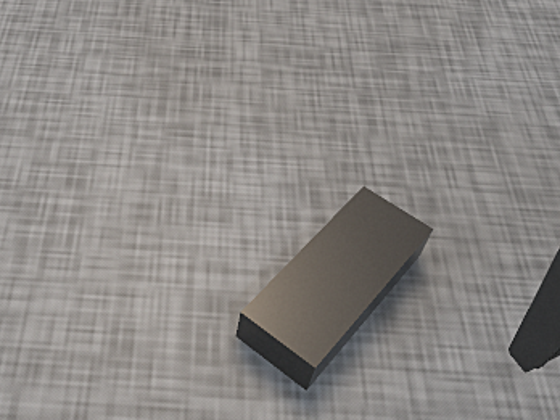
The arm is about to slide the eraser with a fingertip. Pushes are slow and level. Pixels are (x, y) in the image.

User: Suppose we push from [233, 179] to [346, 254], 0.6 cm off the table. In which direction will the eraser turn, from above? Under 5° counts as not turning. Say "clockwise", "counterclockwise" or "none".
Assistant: clockwise
